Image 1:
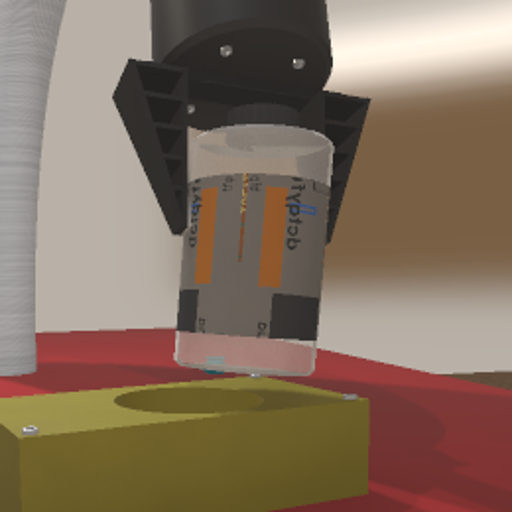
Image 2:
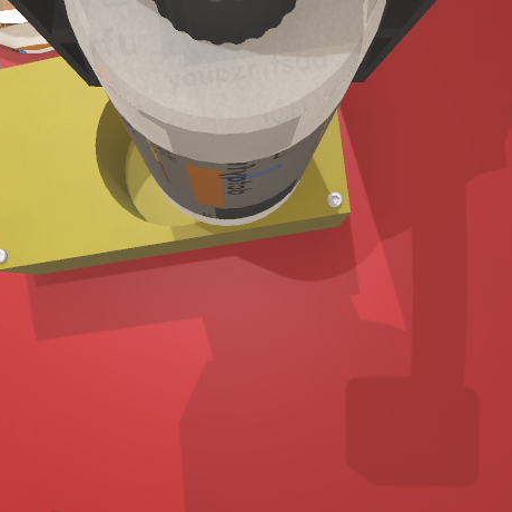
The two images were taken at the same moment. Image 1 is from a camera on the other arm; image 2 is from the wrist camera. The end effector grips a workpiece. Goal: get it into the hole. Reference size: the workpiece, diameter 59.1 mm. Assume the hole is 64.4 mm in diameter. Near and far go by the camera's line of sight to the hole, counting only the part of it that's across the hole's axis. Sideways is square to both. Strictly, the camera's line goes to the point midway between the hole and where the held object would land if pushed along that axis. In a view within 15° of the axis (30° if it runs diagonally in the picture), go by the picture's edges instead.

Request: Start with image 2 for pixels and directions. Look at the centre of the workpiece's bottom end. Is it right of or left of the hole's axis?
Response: right
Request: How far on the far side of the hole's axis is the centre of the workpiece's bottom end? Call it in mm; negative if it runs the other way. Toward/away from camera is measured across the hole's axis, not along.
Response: -15.8
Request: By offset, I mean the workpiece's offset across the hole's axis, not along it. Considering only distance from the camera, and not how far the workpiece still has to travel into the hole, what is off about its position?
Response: It is too close to the camera
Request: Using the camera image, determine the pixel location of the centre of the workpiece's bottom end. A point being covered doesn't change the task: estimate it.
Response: (227, 146)
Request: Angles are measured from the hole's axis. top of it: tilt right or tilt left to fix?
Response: left
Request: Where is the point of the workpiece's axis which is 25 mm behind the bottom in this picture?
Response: (227, 120)
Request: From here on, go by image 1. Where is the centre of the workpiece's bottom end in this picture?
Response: (242, 369)
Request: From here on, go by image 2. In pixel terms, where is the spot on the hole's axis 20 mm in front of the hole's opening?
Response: (160, 128)
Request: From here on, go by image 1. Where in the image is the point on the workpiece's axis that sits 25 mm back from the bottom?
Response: (247, 311)
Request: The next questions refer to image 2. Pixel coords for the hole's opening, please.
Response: (173, 144)
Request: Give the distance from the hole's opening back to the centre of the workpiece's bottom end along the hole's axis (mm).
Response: 12.4 mm
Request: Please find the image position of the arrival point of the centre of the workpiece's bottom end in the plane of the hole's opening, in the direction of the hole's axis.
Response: (231, 155)
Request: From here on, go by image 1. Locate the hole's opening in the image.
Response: (187, 399)
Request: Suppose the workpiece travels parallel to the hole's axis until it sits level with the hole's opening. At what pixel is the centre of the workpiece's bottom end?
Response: (242, 397)
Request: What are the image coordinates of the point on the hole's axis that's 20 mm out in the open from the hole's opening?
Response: (187, 353)
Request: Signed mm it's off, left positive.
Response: -23.4 mm
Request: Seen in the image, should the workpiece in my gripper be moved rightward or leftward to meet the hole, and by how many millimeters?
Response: Leftward, 23.4 mm
